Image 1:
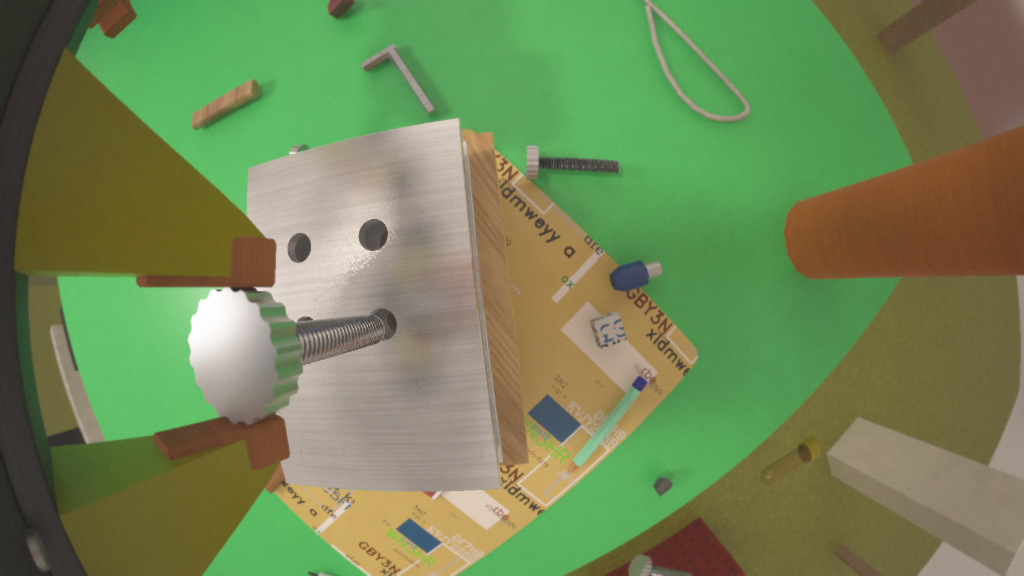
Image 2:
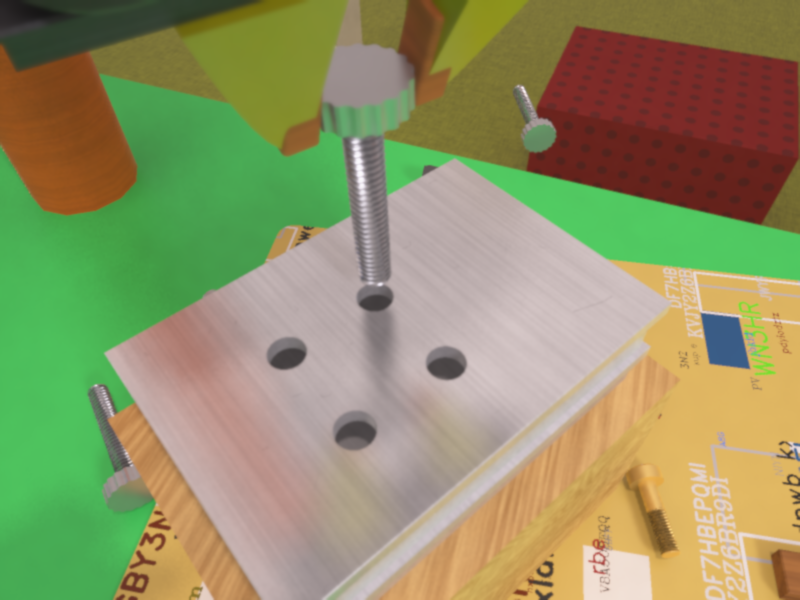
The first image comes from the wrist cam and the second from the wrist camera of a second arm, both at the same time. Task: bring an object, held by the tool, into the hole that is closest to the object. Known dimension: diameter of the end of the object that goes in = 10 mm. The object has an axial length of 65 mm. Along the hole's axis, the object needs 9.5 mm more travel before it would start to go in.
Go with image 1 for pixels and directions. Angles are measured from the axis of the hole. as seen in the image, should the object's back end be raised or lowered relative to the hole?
it should be lowered.

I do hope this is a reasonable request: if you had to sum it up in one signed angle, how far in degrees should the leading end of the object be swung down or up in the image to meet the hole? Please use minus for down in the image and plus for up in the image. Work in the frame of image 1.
+2°

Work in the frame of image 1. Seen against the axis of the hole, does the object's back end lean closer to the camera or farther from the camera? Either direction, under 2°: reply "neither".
neither

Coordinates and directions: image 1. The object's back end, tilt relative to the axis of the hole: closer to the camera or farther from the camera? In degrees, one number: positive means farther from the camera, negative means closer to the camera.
2
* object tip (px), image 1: (371, 329)
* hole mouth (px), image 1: (381, 324)
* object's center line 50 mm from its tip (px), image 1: (276, 347)
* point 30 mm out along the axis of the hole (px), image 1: (344, 334)
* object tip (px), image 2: (374, 274)
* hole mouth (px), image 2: (374, 297)
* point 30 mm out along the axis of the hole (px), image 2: (368, 223)
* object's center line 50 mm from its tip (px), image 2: (362, 132)
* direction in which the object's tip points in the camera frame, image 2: [0.02, 0.62, 0.78]
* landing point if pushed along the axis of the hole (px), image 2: (376, 295)
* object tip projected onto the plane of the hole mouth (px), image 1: (382, 326)
